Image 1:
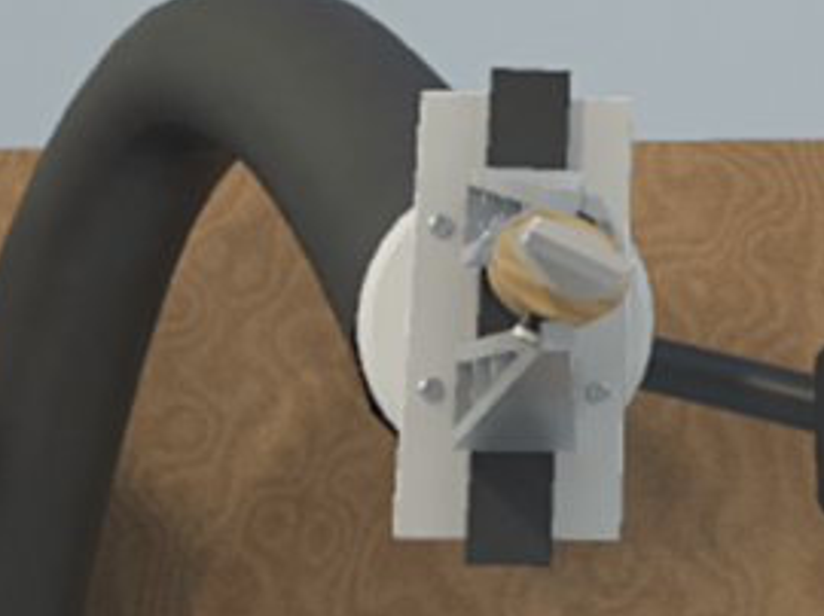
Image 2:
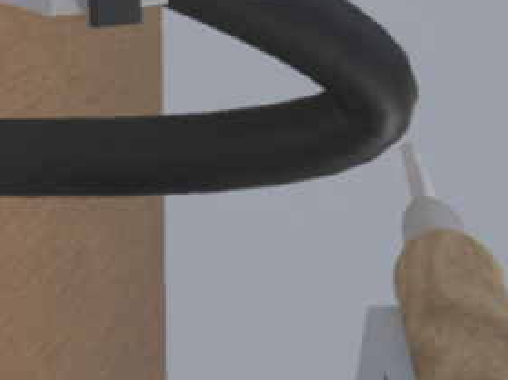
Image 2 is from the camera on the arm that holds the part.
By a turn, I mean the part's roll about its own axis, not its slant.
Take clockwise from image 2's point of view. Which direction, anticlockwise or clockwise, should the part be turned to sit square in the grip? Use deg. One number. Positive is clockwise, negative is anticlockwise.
23

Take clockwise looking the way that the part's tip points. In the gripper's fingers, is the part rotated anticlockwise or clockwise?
anticlockwise
